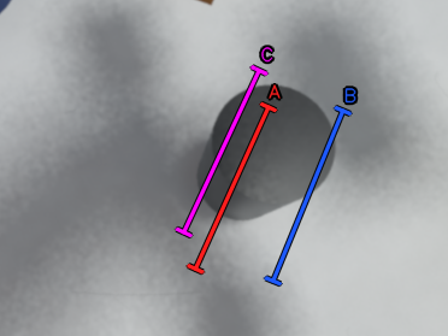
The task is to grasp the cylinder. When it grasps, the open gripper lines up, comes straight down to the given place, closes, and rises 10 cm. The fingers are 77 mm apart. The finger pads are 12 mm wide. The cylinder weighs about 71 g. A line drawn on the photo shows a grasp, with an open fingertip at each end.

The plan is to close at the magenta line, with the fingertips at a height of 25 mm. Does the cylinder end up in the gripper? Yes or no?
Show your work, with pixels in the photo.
Open fingertips: (183, 232) and (259, 70)
Way in: clear.
The fingers overlap it by 36 mm from their tips.
Width at the pads: 36 mm
Once gripped, the pads press on it about 5° from head-on.
Weight: about 71 g
Center of mass: (254, 162), 14 mm horizontally from the middle of where it's gripped
The pads can hold that.
Answer: Yes
